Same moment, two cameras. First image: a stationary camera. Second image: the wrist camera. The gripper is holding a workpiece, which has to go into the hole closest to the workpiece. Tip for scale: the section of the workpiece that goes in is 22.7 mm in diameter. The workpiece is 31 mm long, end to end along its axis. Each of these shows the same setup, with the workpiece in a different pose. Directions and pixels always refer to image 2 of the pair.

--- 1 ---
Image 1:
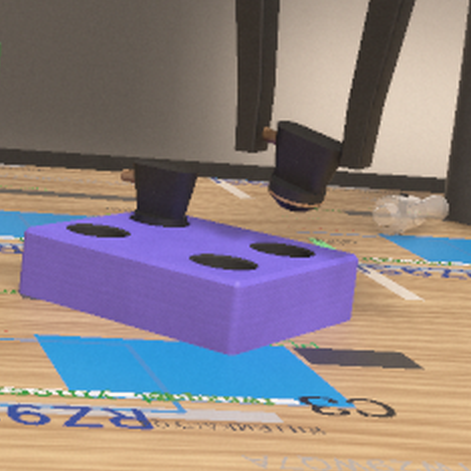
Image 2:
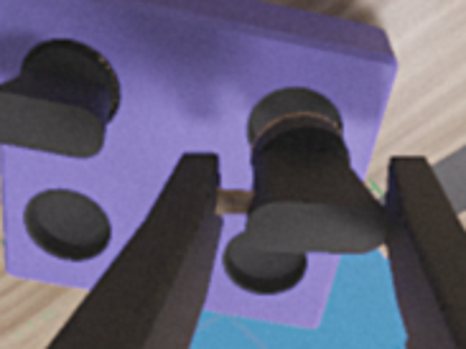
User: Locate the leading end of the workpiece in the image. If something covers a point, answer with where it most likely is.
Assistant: [294, 142]
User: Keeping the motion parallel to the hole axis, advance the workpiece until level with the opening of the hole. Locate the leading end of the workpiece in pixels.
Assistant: [295, 113]
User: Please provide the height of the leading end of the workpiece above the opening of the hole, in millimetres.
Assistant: 17.6

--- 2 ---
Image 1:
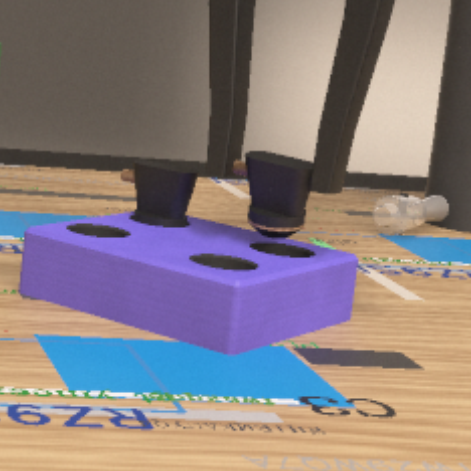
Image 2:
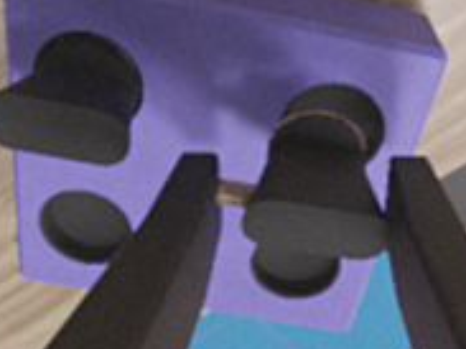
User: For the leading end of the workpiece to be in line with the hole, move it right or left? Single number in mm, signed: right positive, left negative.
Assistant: 4.1
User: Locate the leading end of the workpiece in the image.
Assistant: [315, 139]
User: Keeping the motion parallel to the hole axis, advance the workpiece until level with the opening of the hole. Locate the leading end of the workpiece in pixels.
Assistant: [315, 127]
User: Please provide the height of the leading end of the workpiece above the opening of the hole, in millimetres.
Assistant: 5.9

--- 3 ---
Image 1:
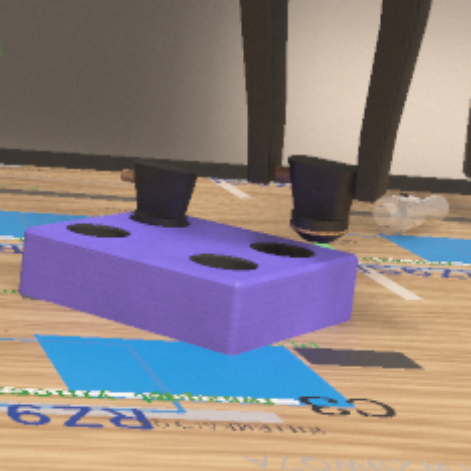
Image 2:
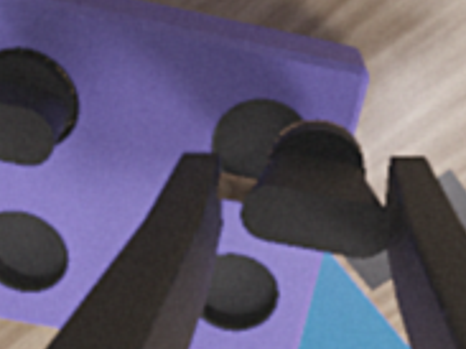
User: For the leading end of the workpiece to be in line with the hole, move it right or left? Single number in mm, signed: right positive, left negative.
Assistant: -13.4
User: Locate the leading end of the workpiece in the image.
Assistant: [316, 155]
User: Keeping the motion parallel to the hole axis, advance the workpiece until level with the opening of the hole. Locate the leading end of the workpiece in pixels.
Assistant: [315, 145]
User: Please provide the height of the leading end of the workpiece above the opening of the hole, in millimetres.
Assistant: 7.0
